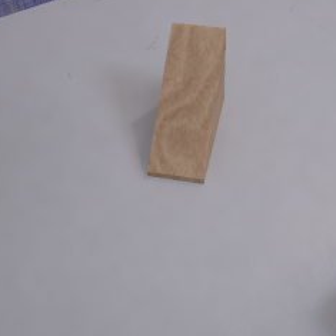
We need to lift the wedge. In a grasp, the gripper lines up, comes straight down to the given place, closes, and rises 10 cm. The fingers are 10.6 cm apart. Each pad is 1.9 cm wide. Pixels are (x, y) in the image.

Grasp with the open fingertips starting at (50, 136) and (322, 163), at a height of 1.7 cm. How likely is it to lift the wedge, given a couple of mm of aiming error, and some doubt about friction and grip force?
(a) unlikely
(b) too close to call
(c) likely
a
